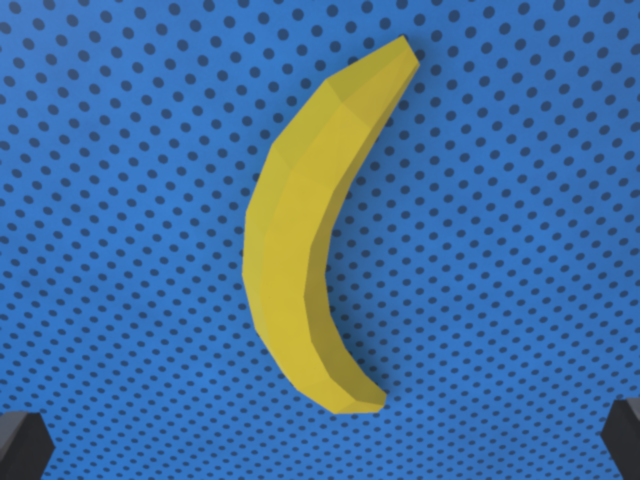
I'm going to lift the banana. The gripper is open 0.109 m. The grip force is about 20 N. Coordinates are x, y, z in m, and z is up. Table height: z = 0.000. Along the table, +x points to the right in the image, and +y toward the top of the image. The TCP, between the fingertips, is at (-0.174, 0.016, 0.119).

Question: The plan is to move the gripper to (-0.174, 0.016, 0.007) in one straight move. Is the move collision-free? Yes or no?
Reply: Yes

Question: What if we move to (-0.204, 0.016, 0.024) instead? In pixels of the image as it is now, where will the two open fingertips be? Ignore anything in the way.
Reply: (75, 201) and (392, 194)

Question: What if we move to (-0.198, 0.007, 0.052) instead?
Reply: (69, 269) and (421, 261)
